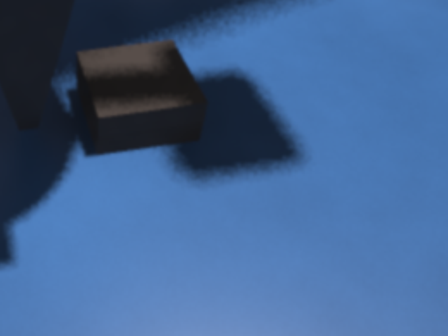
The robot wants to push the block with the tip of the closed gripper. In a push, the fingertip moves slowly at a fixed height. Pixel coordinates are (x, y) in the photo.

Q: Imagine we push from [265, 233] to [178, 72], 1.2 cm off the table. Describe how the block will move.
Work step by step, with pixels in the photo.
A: In the photo, it goes mostly up.
The center of mass is at [136, 95]. Projected to the push's height, it's at [137, 85].
The push's line passes right of the center of mass.
Pushing up, right of the center of mass, turns it counterclockwise.
Answer: It slides, and turns counterclockwise by about 50° (seen from above).
